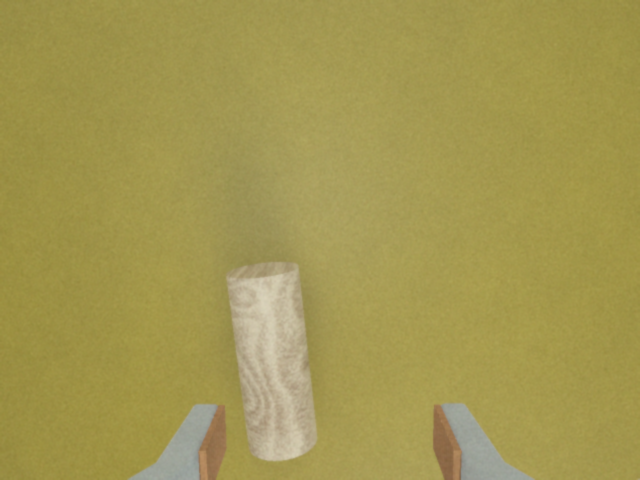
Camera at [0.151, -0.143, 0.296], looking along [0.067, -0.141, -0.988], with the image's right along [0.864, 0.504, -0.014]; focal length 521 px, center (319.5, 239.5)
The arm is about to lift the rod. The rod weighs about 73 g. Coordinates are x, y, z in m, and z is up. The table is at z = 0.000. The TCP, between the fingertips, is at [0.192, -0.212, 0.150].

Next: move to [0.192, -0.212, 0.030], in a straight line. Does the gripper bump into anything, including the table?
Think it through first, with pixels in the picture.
Path of the gripper's tip: [329, 426] to [328, 310]
Height above the table: 0.150 m to 0.030 m
After 0.112 m, a finger hits the rod at [264, 327].
Answer: Yes.
